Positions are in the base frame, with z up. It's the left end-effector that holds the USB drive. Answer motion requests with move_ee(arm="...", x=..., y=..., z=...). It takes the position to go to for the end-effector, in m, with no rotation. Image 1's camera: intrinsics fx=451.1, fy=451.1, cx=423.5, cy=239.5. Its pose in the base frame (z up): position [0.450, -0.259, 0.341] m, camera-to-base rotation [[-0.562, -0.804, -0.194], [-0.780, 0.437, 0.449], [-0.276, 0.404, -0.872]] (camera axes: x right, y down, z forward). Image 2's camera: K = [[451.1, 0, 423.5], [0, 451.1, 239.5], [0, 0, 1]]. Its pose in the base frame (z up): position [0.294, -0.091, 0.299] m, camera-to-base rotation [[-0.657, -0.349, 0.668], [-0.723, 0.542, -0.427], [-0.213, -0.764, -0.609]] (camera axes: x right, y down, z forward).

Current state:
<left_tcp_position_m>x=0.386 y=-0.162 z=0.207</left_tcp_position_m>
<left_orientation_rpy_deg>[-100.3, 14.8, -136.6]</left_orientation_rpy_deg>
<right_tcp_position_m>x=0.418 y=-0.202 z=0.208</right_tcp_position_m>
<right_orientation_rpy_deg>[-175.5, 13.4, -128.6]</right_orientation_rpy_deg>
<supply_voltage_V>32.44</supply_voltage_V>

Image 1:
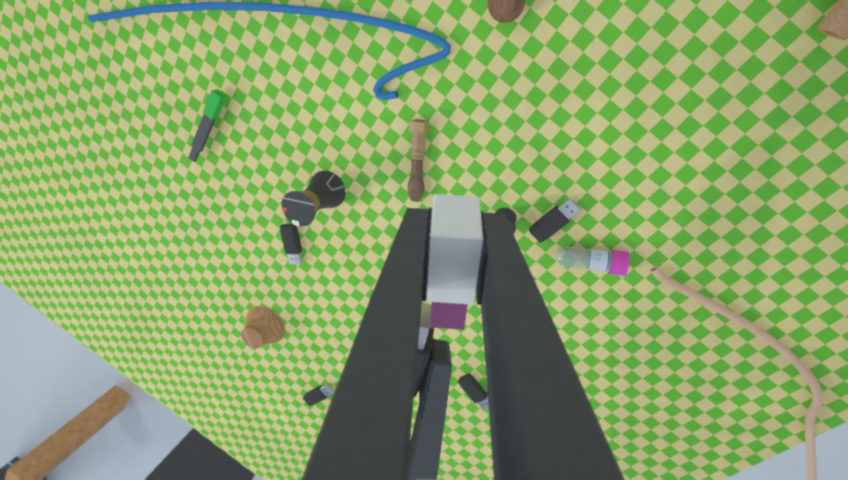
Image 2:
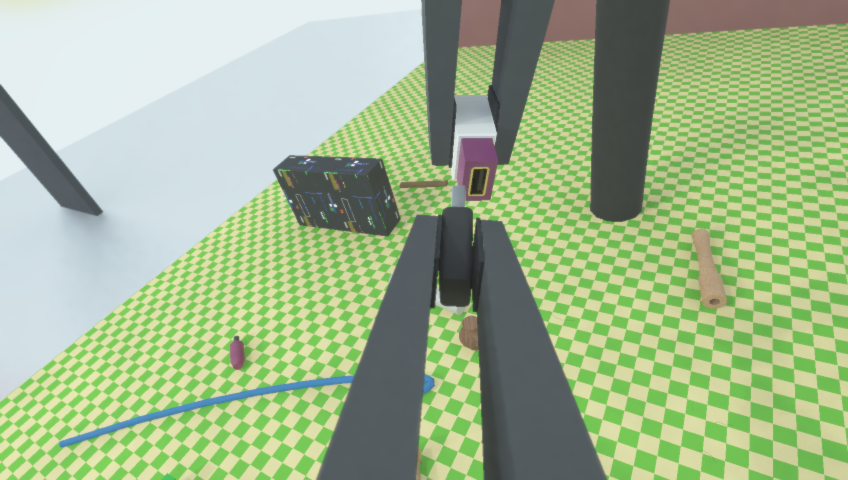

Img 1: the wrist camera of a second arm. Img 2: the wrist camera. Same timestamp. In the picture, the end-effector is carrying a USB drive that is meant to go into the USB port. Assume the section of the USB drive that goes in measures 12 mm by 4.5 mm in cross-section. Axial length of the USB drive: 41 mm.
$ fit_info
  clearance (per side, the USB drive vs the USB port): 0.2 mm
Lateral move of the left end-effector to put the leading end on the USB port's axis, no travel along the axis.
move_ee(arm="left", x=0.381, y=-0.168, z=0.207)
